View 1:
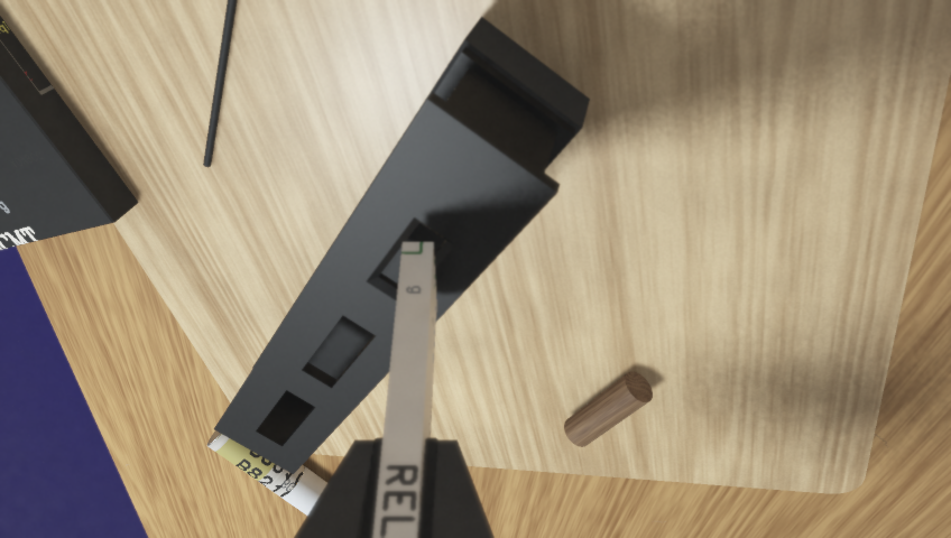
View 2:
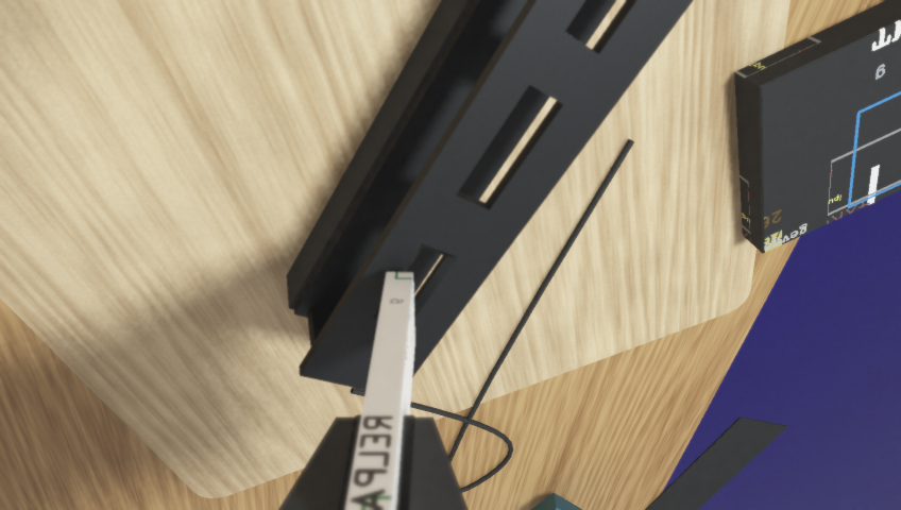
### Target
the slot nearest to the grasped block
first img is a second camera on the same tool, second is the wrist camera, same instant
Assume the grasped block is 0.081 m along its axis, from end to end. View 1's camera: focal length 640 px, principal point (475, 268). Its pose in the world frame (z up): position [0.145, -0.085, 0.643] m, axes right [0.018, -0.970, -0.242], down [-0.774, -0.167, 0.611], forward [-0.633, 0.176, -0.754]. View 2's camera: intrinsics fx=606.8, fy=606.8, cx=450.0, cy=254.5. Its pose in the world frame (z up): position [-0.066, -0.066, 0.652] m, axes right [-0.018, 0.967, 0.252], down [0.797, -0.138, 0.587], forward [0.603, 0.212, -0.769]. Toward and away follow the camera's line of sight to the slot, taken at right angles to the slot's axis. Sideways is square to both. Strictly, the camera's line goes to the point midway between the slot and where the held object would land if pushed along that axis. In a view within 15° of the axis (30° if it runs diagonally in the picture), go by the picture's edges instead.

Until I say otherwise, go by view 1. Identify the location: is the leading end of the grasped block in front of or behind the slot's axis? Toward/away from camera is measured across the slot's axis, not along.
in front

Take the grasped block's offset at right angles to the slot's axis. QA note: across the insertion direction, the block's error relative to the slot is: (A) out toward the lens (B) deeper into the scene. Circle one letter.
A

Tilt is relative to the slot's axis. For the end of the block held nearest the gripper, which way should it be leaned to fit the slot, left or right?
left

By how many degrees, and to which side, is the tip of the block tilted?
17° to the left

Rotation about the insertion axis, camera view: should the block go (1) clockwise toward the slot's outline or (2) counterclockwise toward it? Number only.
1

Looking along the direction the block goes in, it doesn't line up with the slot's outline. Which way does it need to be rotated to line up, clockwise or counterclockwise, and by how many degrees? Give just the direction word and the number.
clockwise 31

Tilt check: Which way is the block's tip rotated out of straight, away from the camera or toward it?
The tip is rotated 3° toward the camera.

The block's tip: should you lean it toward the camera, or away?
away

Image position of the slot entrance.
(408, 264)

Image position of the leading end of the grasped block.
(420, 271)

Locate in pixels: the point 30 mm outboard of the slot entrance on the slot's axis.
(364, 348)

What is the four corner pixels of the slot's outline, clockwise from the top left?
(417, 226), (444, 245), (400, 297), (375, 281)

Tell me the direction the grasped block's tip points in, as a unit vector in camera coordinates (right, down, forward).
[0.00, -0.75, 0.67]

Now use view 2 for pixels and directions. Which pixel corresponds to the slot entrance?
(414, 287)

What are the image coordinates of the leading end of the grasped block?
(401, 306)

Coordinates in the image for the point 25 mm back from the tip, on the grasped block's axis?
(394, 364)

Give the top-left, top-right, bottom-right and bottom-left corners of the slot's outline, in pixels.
(424, 251), (448, 260), (406, 320), (382, 313)

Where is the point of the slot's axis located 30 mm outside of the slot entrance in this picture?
(440, 366)

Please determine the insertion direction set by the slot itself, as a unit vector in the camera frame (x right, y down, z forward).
[-0.25, -0.59, 0.77]

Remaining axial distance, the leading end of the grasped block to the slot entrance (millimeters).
4.5 mm

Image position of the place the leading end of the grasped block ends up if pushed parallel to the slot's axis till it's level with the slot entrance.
(398, 295)

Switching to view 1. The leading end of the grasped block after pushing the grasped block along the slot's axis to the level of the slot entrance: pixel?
(426, 260)
